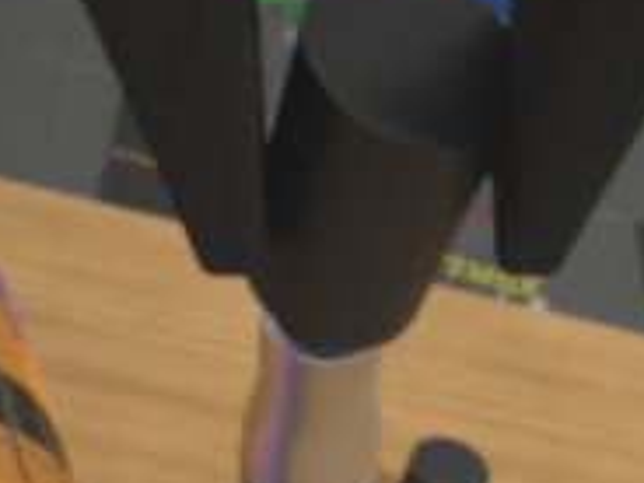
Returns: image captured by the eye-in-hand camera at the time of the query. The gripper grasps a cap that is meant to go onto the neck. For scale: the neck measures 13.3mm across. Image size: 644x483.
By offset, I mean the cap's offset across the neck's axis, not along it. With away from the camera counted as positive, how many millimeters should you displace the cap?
3.8 mm
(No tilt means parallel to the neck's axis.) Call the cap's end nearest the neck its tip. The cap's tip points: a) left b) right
a
